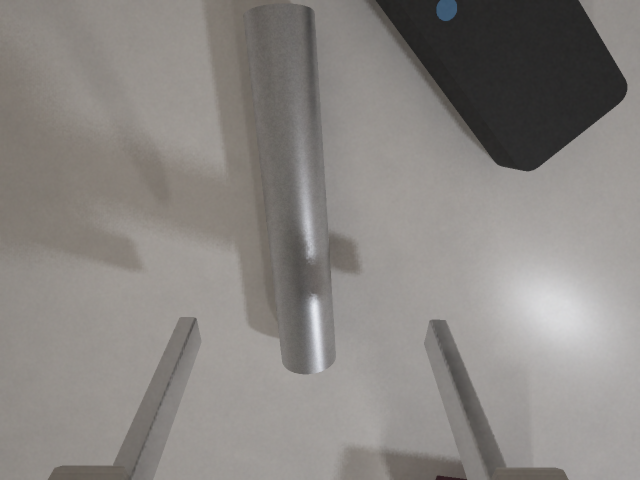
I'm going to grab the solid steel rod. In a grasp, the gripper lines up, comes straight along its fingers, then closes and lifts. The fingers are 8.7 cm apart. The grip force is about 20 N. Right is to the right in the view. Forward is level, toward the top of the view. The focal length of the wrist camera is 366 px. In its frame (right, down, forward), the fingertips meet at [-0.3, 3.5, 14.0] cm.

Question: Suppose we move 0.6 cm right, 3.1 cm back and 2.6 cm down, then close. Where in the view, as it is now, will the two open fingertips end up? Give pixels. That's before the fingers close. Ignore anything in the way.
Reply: [235, 359] and [417, 360]

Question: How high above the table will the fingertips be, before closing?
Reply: 0.7 cm

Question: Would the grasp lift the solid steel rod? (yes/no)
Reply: no

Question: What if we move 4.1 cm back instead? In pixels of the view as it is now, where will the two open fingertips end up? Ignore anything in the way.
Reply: [208, 418] and [418, 419]

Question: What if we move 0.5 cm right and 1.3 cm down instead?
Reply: [220, 314] and [429, 316]

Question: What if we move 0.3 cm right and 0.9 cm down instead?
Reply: [214, 318] and [428, 320]
